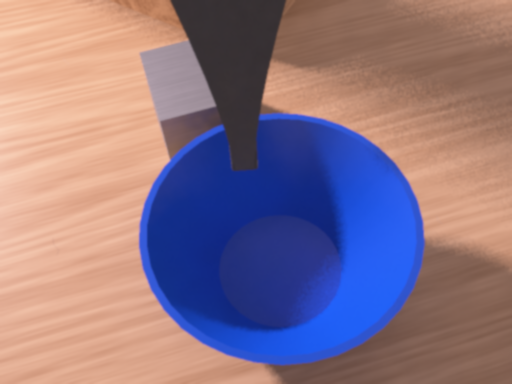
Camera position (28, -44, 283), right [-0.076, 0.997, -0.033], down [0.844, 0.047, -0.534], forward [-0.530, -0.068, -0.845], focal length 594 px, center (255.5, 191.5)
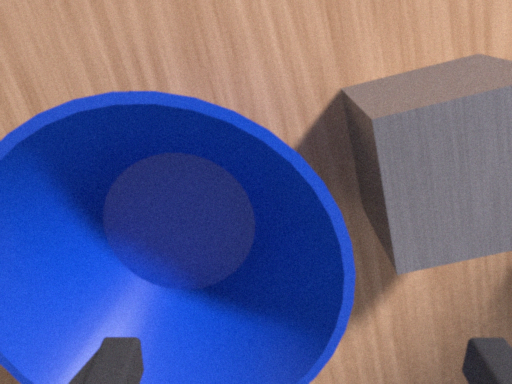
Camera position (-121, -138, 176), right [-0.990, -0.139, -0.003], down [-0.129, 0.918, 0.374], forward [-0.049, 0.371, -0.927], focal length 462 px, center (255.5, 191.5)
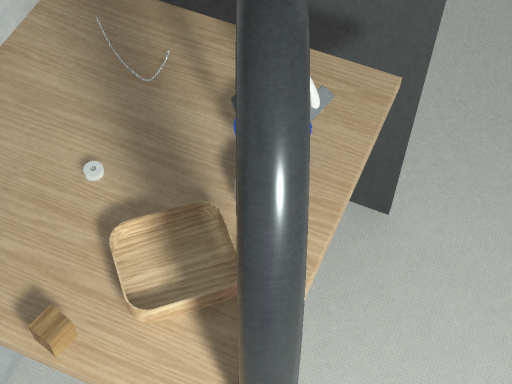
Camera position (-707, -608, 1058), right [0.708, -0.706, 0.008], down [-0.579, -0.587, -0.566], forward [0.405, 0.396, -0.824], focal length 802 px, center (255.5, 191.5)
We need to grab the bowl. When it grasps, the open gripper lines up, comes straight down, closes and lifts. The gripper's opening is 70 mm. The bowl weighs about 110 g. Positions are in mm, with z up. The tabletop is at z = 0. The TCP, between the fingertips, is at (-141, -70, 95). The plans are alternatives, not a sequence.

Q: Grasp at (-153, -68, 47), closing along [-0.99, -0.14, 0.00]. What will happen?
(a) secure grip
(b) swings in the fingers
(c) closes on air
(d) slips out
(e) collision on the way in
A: e

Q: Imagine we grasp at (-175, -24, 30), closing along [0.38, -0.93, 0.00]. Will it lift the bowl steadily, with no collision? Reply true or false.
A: false
